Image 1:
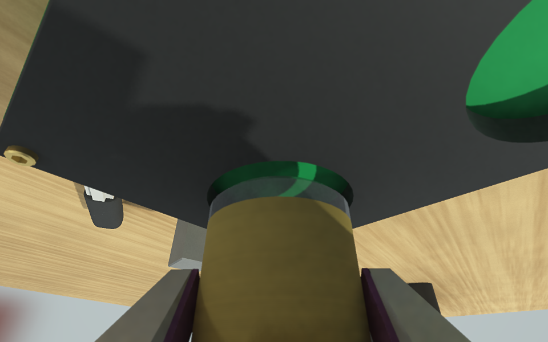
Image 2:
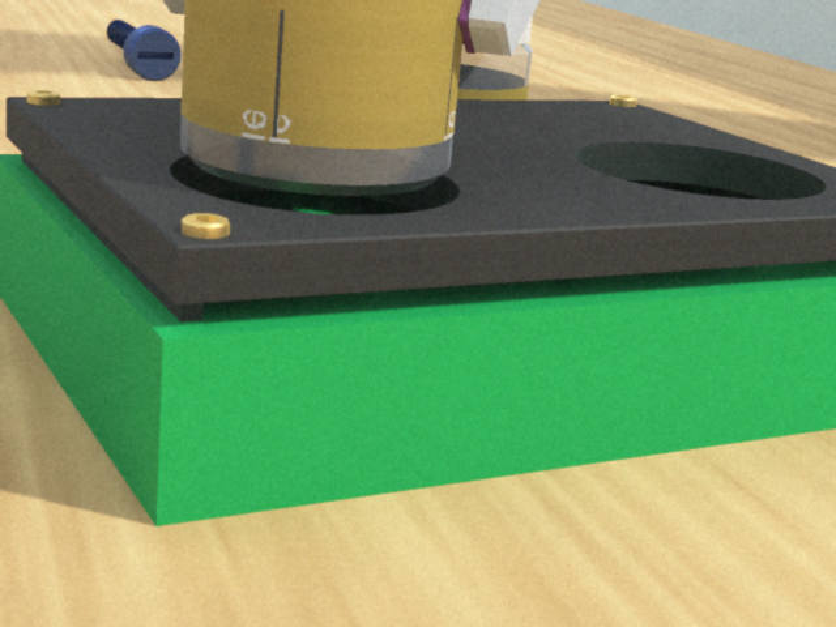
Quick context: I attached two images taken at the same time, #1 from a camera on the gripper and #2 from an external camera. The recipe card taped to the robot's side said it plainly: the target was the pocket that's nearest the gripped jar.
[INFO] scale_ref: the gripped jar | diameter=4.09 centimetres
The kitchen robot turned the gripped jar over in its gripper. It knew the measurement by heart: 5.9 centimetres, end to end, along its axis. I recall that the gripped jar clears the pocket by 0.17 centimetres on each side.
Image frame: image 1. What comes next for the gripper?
It's lined up and straight, so guide it straight in.
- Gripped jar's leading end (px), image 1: [279, 209]
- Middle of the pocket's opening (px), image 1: [279, 203]
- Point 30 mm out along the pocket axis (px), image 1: [281, 311]
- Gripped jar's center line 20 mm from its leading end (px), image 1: [279, 277]
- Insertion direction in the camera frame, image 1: [0.00, -0.82, 0.57]
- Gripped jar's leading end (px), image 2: [315, 165]
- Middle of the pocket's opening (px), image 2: [316, 177]
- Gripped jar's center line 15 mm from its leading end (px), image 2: [322, 67]
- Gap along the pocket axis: 2 mm
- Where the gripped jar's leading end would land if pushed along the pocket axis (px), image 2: [314, 177]
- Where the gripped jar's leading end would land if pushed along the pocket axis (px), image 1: [279, 204]
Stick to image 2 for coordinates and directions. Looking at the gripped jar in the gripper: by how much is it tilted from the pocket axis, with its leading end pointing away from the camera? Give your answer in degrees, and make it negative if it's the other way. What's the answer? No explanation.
0
